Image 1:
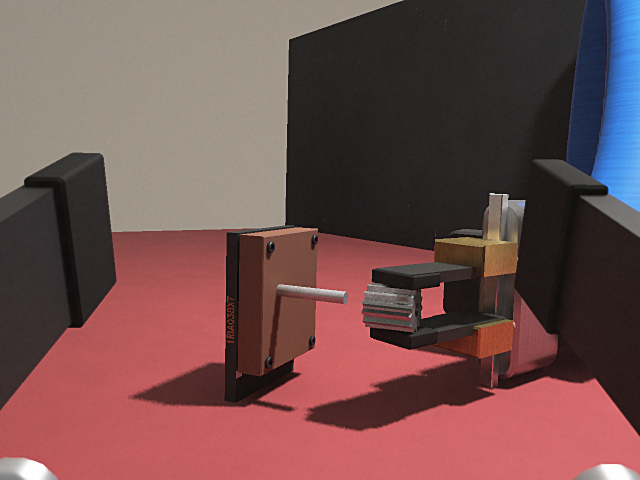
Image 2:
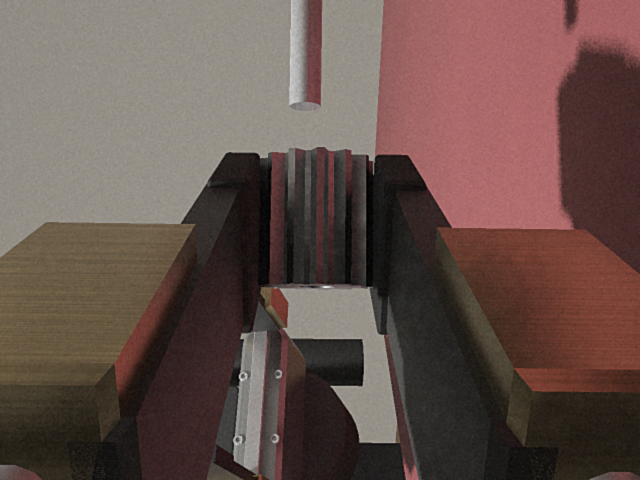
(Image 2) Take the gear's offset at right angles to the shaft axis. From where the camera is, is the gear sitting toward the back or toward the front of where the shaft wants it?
front

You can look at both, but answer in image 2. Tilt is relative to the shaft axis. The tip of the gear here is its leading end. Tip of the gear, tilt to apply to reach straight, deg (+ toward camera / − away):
3°

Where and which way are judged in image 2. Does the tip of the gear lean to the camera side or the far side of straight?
It leans to the far side, by 3°.

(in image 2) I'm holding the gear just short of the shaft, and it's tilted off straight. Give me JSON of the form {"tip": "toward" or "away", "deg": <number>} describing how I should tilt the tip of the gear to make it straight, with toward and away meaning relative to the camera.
{"tip": "toward", "deg": 3}

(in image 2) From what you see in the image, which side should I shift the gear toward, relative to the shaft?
The left
